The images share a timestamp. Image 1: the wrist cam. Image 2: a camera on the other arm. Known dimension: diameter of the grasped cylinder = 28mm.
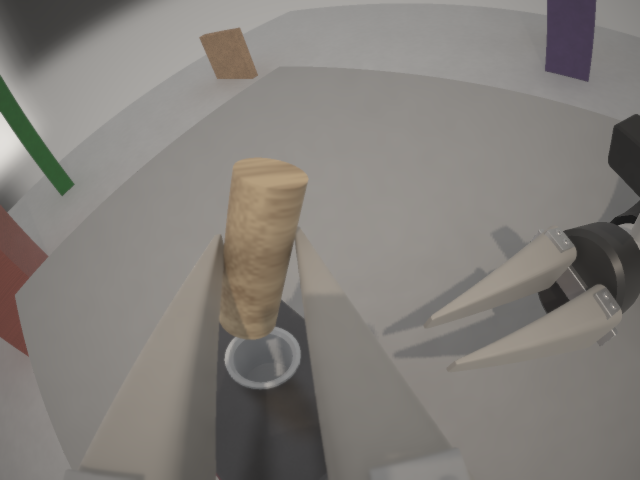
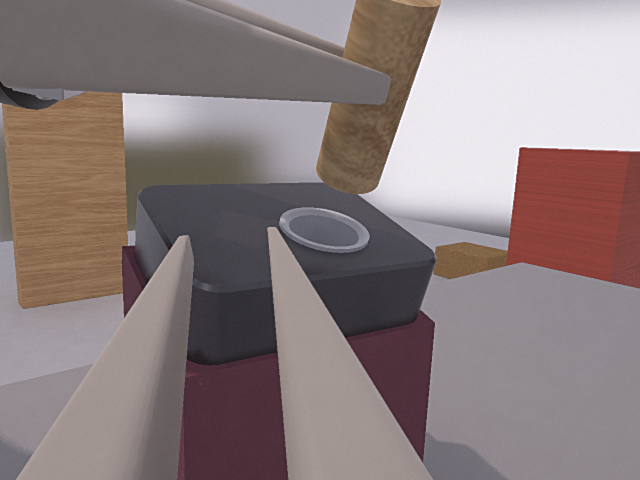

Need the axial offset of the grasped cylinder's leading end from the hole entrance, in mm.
25

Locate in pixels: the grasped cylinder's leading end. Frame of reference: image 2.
[347, 173]

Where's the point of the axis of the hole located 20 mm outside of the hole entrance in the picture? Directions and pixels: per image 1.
[256, 330]

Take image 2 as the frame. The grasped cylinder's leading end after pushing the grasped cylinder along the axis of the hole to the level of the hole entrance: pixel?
[335, 225]

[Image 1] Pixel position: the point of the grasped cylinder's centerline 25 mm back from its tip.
[253, 278]

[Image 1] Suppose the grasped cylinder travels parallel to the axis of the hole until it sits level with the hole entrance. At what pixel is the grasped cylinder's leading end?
[255, 348]

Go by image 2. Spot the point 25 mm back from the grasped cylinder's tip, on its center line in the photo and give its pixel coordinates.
[362, 122]

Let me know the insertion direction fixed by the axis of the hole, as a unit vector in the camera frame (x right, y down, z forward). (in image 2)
[-0.20, 0.88, 0.44]

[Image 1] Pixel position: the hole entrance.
[262, 354]

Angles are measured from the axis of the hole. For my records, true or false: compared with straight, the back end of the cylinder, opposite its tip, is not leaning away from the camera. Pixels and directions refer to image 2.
True

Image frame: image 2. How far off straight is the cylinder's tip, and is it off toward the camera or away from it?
15°, away from the camera

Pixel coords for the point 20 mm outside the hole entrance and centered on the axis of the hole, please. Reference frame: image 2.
[334, 185]

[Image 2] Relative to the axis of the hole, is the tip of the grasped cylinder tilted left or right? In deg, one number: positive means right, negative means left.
-2

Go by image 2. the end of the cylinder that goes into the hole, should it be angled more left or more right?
right

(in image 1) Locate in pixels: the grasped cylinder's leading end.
[247, 317]

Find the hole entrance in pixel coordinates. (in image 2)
[325, 226]

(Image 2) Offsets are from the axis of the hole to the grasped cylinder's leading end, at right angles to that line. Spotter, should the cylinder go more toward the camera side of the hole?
Yes

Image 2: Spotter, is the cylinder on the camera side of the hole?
No
